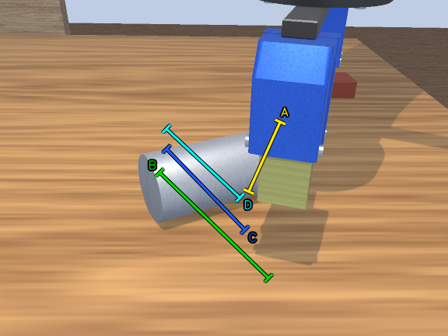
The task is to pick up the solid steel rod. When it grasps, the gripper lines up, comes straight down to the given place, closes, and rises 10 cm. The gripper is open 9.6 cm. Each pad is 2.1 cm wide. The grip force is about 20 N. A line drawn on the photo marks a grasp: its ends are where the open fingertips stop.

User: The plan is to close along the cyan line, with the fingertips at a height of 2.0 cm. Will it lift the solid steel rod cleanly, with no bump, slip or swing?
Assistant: Yes.
